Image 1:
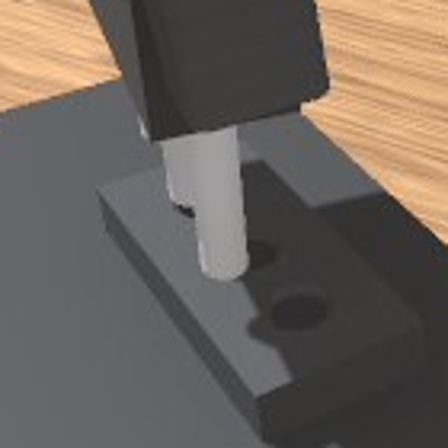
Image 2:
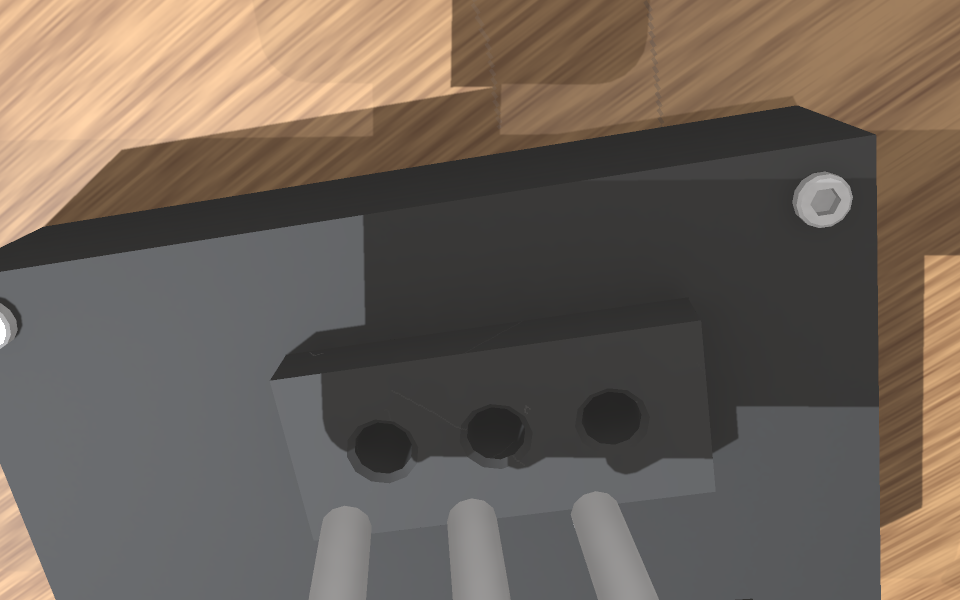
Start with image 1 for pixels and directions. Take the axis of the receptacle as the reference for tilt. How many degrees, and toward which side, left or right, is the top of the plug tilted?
3 degrees, right

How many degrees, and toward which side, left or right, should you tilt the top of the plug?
3 degrees, left

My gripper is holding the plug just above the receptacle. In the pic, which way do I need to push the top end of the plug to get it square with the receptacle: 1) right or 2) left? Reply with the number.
2

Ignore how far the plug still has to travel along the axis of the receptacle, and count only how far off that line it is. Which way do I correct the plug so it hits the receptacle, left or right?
right

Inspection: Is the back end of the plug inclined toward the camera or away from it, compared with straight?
The back end is inclined 6° toward the camera.

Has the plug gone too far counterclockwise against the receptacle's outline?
No

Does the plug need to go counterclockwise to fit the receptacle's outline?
Yes
